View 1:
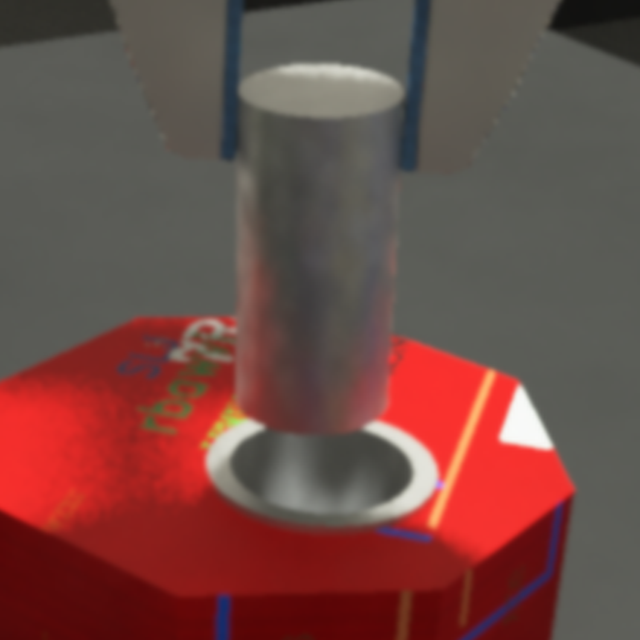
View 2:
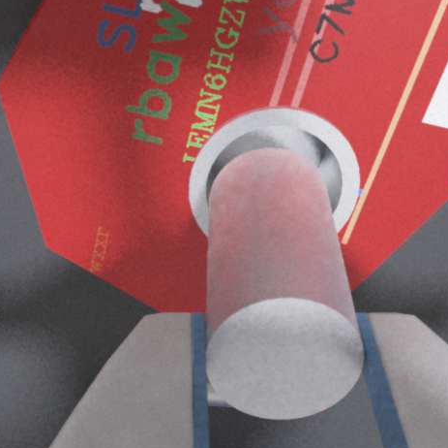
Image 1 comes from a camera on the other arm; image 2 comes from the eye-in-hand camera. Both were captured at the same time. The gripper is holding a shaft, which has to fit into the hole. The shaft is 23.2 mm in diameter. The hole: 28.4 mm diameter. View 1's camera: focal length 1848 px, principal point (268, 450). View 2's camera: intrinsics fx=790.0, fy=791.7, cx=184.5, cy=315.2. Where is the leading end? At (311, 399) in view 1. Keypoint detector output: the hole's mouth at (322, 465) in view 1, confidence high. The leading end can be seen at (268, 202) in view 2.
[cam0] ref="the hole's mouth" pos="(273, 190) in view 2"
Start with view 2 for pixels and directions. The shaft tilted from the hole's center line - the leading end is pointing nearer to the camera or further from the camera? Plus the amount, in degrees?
Further, 1 degree
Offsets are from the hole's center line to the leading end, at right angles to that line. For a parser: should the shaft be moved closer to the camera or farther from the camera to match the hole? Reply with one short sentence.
It should be moved farther from the camera.
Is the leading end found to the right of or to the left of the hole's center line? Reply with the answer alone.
Left
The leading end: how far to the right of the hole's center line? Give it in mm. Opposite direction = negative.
-1.6
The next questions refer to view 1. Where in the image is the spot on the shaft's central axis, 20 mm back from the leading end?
(315, 278)
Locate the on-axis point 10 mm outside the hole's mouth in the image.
(326, 407)
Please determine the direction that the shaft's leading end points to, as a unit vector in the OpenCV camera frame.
[-0.01, 0.87, 0.49]
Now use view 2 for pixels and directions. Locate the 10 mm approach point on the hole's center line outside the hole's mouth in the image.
(278, 214)
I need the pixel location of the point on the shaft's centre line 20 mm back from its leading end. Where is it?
(273, 257)
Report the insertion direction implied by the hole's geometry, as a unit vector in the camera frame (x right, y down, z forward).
[0.00, -0.60, 0.80]
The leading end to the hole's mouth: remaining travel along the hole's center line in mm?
10.0 mm
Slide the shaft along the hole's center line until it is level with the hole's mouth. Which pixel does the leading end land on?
(263, 179)
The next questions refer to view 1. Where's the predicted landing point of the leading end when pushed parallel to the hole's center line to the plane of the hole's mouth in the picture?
(307, 456)
